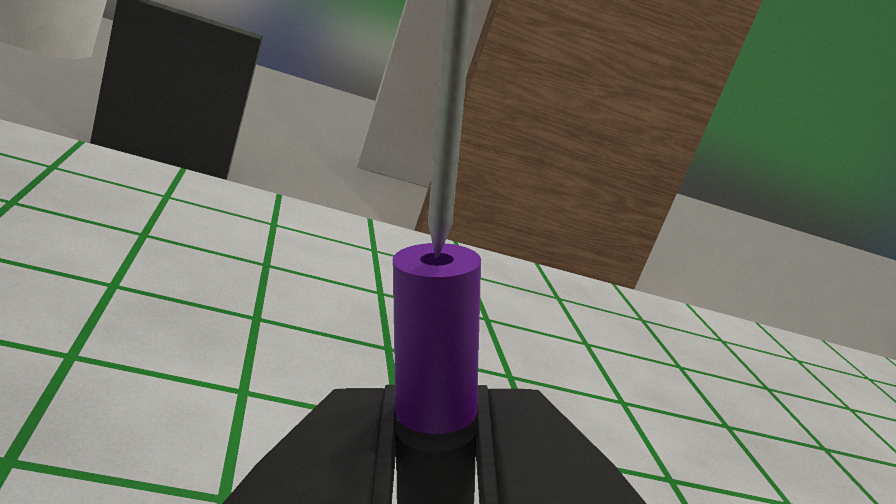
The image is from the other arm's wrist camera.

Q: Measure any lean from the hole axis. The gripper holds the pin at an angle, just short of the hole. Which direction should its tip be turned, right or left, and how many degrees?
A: Right, 4 degrees
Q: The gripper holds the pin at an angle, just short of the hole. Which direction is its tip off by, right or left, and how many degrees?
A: Left, 4 degrees
